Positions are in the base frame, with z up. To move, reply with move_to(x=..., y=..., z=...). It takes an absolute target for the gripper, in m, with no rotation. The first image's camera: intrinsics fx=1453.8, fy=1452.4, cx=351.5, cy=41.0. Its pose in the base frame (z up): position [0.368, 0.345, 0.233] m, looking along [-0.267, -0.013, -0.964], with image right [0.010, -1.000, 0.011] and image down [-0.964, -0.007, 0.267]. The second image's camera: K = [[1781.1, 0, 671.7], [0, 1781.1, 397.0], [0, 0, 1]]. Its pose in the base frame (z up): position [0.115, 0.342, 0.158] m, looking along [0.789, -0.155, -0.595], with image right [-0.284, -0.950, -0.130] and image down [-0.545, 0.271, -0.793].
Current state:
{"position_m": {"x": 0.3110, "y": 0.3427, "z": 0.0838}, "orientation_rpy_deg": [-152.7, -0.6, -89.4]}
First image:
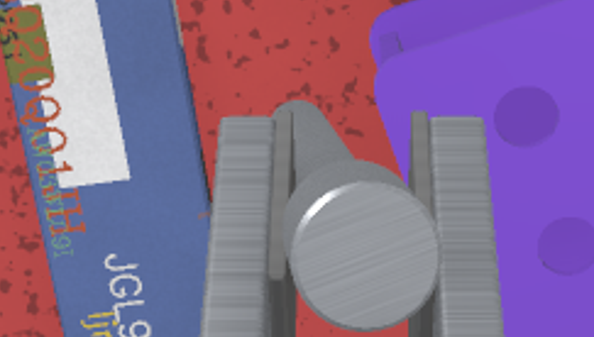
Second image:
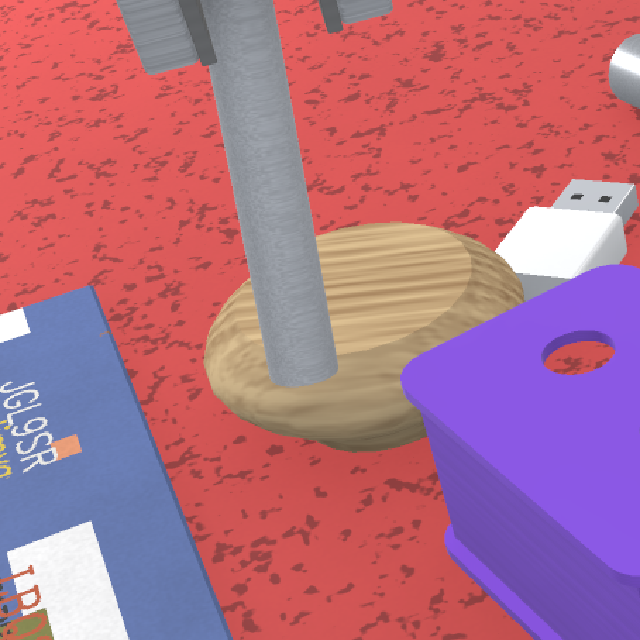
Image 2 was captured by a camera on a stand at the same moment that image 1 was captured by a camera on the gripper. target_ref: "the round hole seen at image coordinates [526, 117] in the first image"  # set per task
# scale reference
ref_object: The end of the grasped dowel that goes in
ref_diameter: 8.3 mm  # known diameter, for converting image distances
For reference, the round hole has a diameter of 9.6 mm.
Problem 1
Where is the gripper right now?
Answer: {"x": 0.3110, "y": 0.3427, "z": 0.0838}

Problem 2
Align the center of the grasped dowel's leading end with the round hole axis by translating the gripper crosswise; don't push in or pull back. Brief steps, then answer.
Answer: Now at {"x": 0.3110, "y": 0.3427, "z": 0.0838}
Move by {"x": -0.0006, "y": -0.0335, "z": 0.0000}
x: 0.3110 - 0.0006 = 0.3104
y: 0.3427 - 0.0335 = 0.3092
z: 0.0838 + 0.0000 = 0.0838
Final answer: move_to(x=0.3104, y=0.3092, z=0.0838)

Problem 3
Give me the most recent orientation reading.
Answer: [-152.7, -0.6, -89.4]
